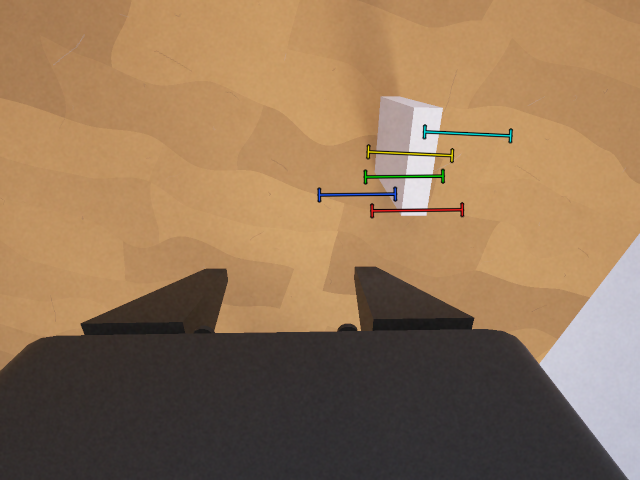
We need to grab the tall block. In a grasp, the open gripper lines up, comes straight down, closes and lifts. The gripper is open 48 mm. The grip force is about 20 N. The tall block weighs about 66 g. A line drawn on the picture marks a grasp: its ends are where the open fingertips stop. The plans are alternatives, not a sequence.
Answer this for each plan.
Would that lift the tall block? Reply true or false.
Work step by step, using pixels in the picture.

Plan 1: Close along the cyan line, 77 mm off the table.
Open fingertips: (424, 131) and (510, 135)
Way in: a finger hits the tall block at (433, 141).
Answer: false

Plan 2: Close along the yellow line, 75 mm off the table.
Open fingertips: (368, 151) and (452, 155)
Way in: clear.
The fingers overlap it by 19 mm from their tips.
Width at the pads: 14 mm
Once gripped, the pads press on it head-on.
Weight: about 66 g
Center of mass: (400, 147), 2 mm horizontally from the middle of where it's gripped
The pads can hold that.
Answer: true

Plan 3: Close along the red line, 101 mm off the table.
Open fingertips: (372, 210) and (462, 209)
Way in: clear.
Between the pads: nothing. They close 7 mm short of it.
Answer: false

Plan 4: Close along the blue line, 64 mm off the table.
Open fingertips: (319, 194) and (395, 194)
Way in: a finger hits the tall block at (407, 207).
Answer: false
